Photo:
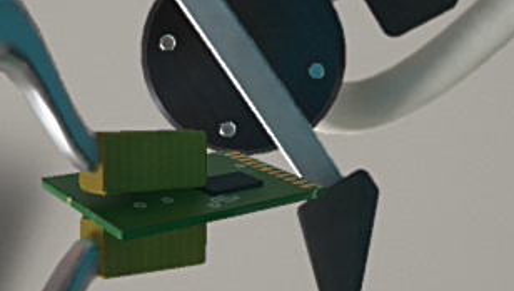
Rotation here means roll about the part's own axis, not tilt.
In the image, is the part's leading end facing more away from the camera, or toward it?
away

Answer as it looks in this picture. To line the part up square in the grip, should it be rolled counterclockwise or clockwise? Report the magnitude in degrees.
counterclockwise, 13°

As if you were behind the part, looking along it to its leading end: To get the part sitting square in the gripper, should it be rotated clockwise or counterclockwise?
counterclockwise

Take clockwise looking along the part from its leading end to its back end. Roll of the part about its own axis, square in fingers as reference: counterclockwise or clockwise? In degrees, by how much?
counterclockwise, 13°

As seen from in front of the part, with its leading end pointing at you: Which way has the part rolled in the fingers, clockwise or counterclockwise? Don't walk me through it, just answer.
counterclockwise
